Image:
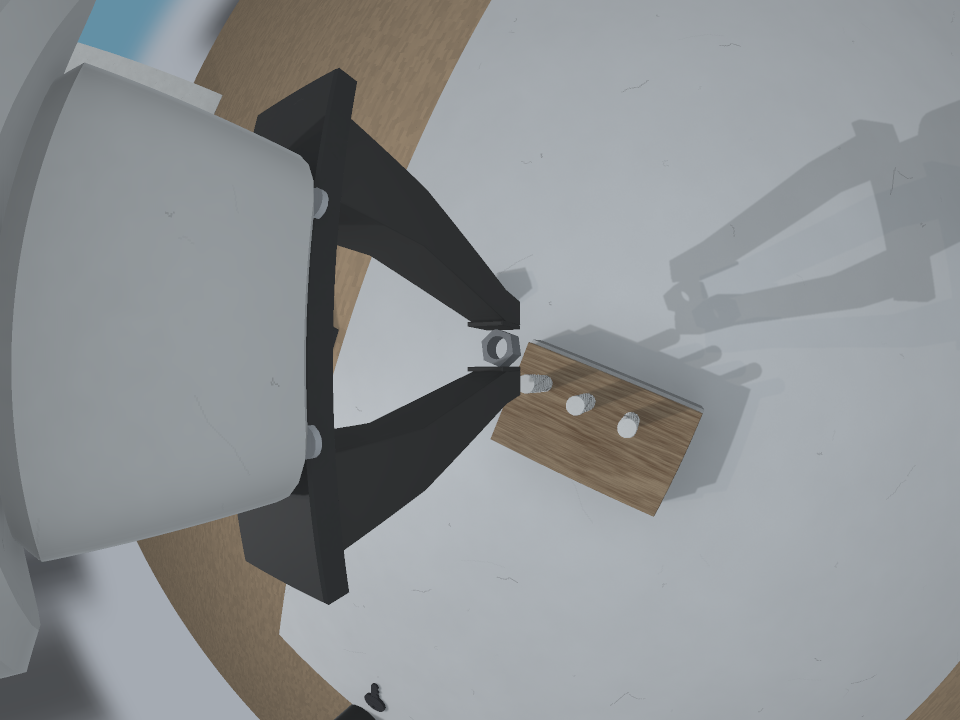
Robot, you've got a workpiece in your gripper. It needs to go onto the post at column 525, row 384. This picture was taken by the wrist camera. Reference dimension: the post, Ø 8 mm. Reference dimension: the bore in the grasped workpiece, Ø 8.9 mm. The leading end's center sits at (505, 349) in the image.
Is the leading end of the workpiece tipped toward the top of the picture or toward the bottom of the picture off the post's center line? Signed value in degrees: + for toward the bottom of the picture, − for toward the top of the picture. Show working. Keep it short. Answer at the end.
Leading end at (505, 349)
10 mm back along its center line: (492, 346)
If it were straight, that would be at (496, 347)
The difference has a component of 0.3 px toward the top of the picture
At about 2.72 px/mm, that's 0.3 / 2.72 = 0.1 mm
Its back end leans asin(0.1 / 10) = 1° that way, so its leading end points toward the bottom of the picture
=> 1
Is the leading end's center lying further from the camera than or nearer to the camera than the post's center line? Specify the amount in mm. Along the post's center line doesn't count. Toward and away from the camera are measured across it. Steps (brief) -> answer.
Leading end at (505, 349), post at (525, 384)
Gap along the axis ≈ 9.0 mm
Pushed straight on, it lands at (513, 350)
Its miss has a component of 15.2 px further from the camera
Scale that way ≈ 2.32 px/mm
Offset = 15.2 / 2.32 = 6.6 mm
=> 6.6 mm further
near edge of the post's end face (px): (534, 384)
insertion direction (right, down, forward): [0.41, 0.05, 0.91]
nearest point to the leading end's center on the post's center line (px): (518, 384)
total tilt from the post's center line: 9°
